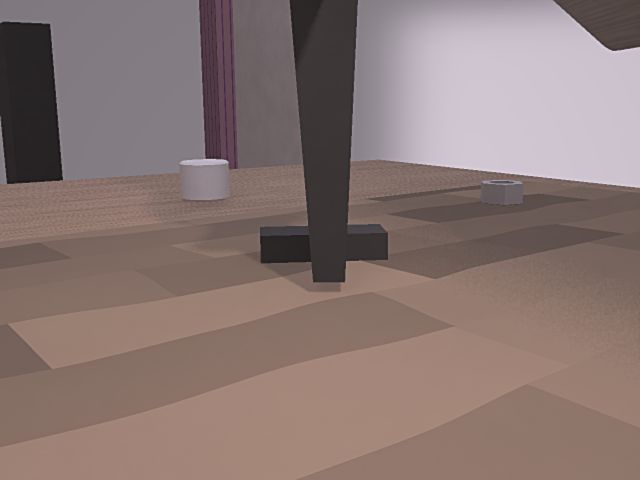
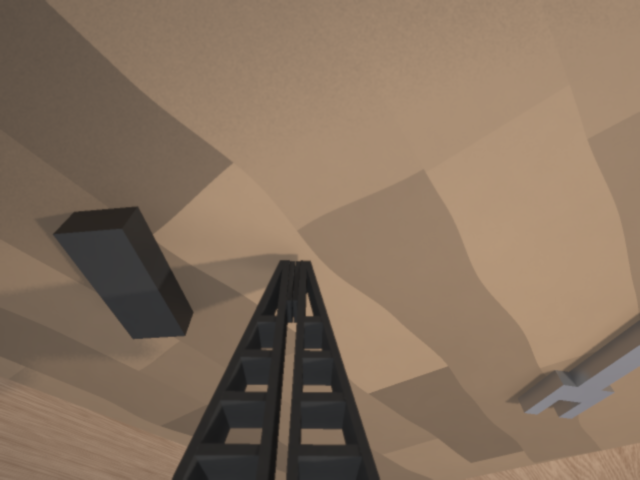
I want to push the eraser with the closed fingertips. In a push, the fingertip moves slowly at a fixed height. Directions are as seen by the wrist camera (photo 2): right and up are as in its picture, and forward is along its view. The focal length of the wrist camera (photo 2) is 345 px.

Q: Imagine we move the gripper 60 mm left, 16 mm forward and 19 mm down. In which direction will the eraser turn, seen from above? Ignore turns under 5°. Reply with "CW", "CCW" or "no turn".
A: CW

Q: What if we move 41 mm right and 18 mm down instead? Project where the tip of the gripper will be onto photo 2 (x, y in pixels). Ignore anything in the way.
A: (406, 320)

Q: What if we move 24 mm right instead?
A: (361, 271)

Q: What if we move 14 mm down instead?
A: (295, 309)
